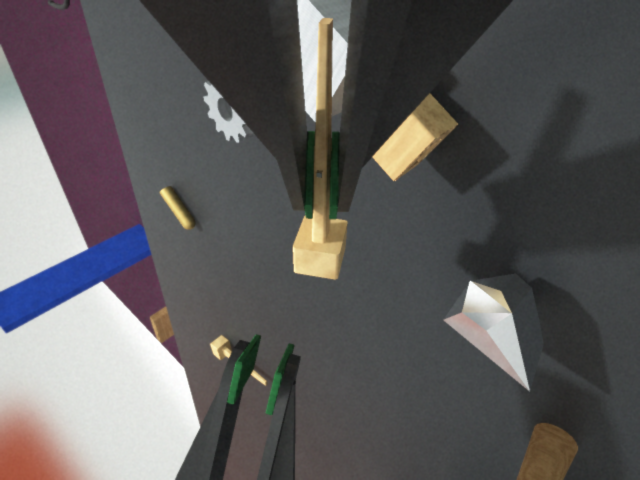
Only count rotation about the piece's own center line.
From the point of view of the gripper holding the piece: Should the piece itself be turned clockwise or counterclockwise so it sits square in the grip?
Counterclockwise
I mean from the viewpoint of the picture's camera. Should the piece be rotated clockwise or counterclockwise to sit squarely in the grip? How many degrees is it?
Counterclockwise, 10 degrees
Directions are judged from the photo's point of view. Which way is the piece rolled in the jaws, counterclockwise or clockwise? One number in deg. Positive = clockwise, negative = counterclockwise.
10
